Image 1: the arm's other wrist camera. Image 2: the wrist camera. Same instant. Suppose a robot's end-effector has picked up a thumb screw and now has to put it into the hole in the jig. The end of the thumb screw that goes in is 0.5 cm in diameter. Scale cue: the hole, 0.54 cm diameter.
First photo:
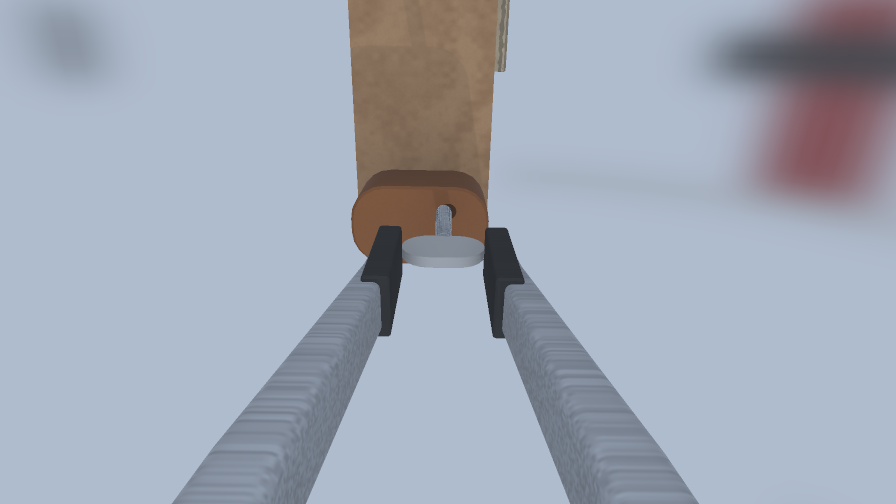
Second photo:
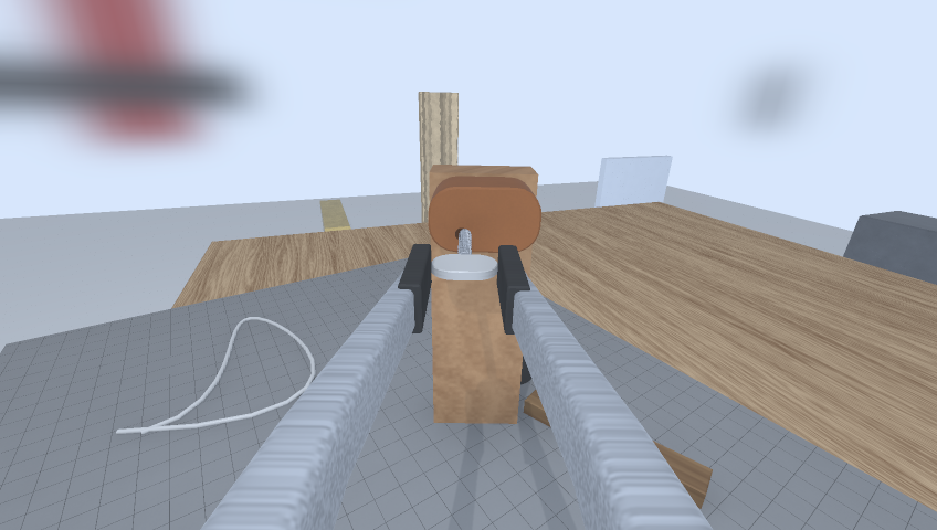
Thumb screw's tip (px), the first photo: [443, 211]
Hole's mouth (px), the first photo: [448, 211]
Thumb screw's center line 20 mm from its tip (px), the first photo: [443, 233]
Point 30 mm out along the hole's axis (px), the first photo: [448, 245]
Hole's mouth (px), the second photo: [461, 234]
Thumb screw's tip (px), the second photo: [465, 234]
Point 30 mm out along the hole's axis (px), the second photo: [460, 262]
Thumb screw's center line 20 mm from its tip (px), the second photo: [464, 251]
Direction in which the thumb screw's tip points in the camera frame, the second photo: [0.00, -0.39, 0.92]
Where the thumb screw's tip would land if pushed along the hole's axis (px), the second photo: [465, 234]
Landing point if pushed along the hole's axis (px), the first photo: [443, 211]

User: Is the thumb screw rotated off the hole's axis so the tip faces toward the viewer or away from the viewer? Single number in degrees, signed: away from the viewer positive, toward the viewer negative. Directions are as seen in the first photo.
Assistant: 0.0

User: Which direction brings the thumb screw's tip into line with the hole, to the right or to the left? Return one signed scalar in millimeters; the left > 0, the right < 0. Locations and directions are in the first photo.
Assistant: -1.4

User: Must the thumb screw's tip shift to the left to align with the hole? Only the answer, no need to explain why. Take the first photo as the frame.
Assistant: No

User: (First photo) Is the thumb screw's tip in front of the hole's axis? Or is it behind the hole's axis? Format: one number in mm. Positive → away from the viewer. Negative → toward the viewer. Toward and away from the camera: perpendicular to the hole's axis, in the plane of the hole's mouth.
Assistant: 0.0

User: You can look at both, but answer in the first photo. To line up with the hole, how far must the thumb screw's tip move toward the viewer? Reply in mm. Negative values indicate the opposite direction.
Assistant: 0.0
